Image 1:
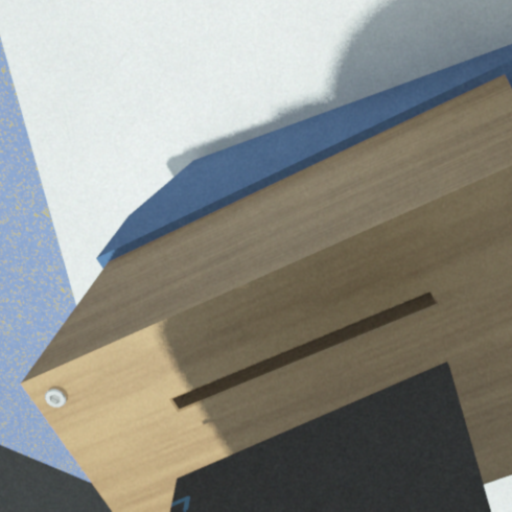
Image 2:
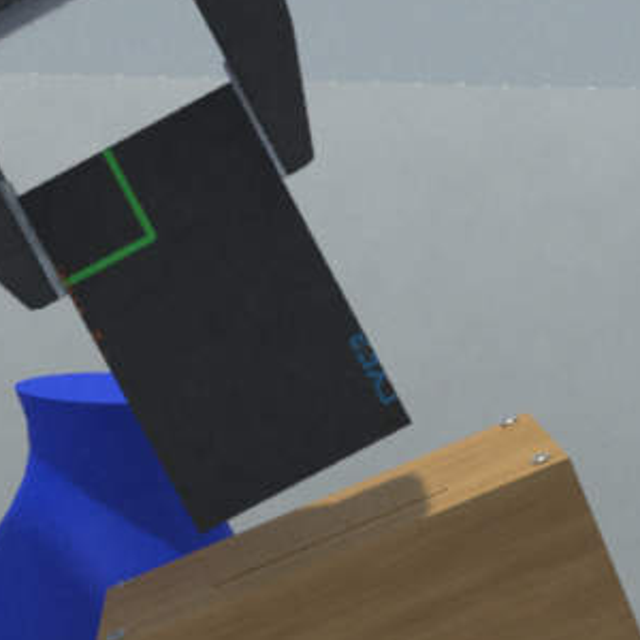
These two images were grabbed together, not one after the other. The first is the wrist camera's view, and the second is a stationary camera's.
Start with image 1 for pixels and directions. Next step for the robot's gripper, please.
Tilt the held card's tail end 6° left, pivoting on its leading end. Move the held card 4.1 mm left and 5.5 mm towards the camera. Then push it straight in.
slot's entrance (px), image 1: (298, 354)
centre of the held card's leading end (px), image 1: (309, 422)
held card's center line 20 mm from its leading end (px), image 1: (309, 500)
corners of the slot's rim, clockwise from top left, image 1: (171, 399), (430, 292), (436, 304), (178, 410)
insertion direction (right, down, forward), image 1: [0.10, -0.36, 0.93]
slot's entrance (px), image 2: (329, 537)
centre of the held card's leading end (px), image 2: (306, 479)
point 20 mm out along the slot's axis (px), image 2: (294, 455)
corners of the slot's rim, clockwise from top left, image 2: (214, 584), (445, 487), (446, 489), (214, 587)
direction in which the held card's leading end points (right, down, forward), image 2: [0.47, 0.88, 0.09]
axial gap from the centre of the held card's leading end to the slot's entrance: 12.8 mm
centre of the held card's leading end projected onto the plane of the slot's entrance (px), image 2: (328, 530)
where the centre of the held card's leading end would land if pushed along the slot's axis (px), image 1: (315, 382)
